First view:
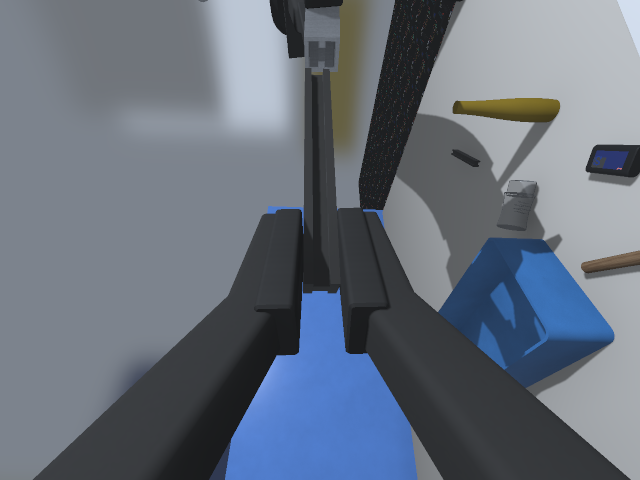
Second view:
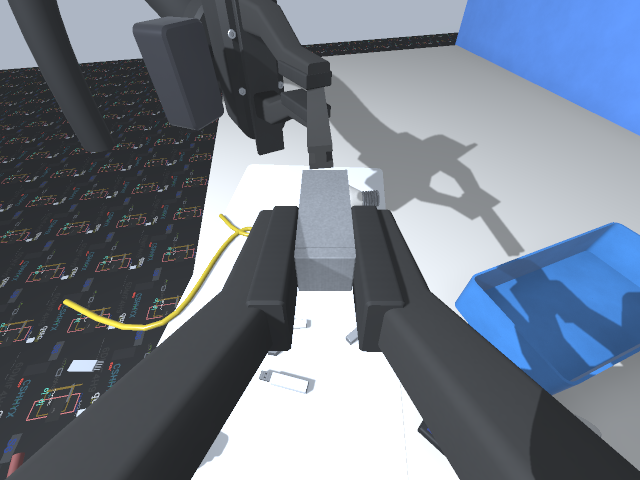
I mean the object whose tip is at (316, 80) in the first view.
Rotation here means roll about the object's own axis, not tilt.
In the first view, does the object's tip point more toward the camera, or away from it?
away
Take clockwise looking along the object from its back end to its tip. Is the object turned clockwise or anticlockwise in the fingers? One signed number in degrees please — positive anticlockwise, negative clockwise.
-4
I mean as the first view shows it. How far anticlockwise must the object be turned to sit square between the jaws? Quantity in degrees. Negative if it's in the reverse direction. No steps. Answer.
4
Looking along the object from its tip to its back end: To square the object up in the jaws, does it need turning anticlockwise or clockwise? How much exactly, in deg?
clockwise, 4°
